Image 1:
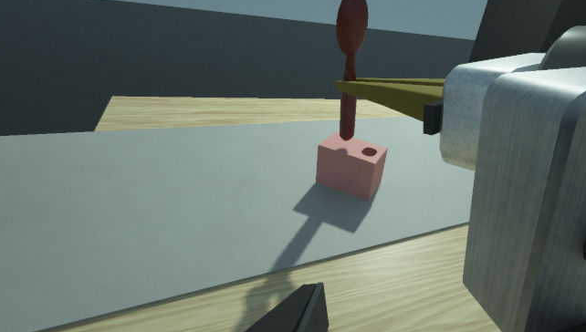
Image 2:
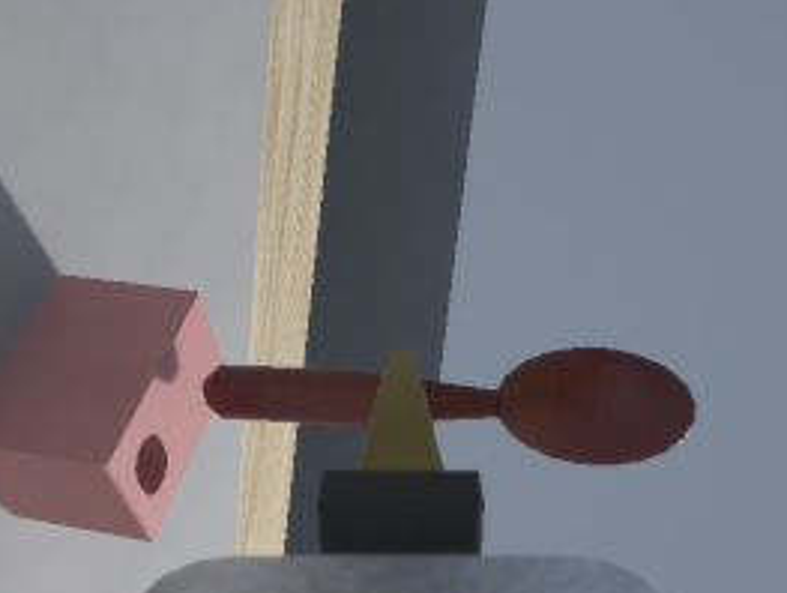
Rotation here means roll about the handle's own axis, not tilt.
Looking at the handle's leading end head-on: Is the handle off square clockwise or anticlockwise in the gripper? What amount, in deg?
0°
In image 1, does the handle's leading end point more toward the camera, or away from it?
Away
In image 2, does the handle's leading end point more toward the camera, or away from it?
Away
